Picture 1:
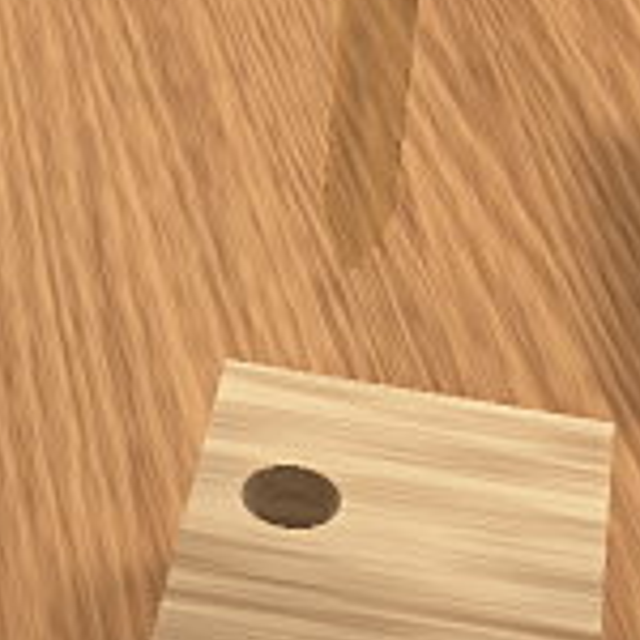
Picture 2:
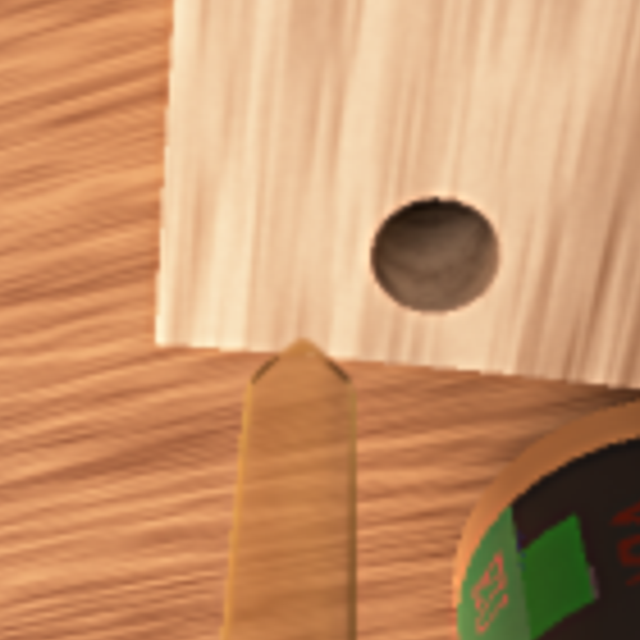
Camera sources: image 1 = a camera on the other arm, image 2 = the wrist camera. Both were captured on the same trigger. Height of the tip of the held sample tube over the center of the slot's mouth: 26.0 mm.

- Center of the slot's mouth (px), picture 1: x=291, y=496
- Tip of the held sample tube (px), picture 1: x=352, y=264
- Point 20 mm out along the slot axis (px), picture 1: x=306, y=362
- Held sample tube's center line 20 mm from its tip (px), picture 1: x=368, y=110
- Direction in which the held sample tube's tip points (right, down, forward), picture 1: [-0.11, 0.69, 0.72]
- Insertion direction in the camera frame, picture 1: [-0.13, 0.68, 0.73]
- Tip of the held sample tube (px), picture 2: x=303, y=349
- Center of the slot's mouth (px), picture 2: x=435, y=256
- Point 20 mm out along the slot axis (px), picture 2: x=449, y=361
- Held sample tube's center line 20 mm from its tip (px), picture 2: x=296, y=495
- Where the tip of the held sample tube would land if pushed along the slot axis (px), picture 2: x=305, y=213
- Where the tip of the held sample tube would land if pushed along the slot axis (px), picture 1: x=330, y=439

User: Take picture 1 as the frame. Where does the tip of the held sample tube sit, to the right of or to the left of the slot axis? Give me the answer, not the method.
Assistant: Right

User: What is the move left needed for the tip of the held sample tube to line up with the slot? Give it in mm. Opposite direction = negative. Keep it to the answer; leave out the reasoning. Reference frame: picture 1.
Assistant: 4

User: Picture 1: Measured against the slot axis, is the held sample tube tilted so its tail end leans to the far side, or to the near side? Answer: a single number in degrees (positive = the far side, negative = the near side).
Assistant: 1

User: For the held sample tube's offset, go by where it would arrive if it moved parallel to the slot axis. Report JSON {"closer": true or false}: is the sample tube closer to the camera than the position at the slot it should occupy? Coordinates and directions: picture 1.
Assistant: {"closer": false}

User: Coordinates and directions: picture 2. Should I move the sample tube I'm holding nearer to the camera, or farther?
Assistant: I should move it farther.
